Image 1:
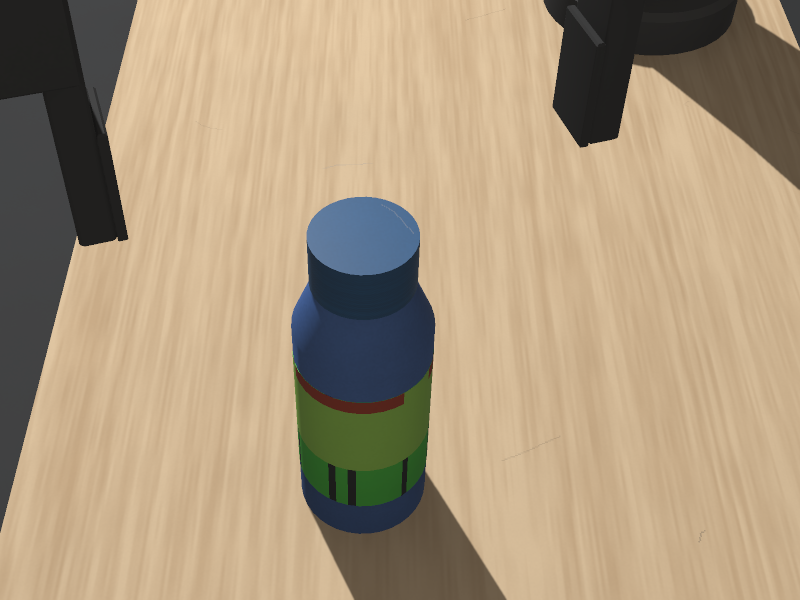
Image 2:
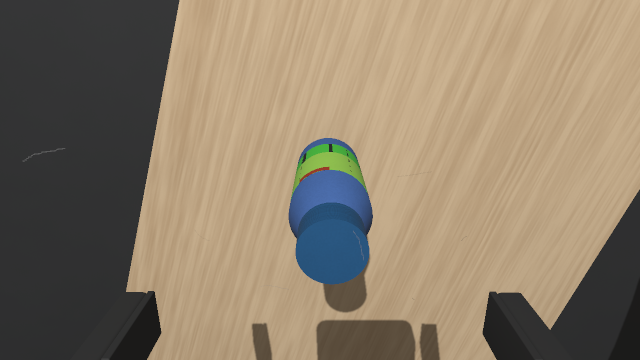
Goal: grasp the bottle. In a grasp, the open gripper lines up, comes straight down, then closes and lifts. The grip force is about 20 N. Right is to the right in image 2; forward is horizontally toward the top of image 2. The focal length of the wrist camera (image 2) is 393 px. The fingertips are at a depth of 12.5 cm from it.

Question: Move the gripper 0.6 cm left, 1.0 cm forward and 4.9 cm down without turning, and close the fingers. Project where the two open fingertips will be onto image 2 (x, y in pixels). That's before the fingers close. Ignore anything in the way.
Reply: (185, 217) and (428, 217)

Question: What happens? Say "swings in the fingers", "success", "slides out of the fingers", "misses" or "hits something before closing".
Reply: success
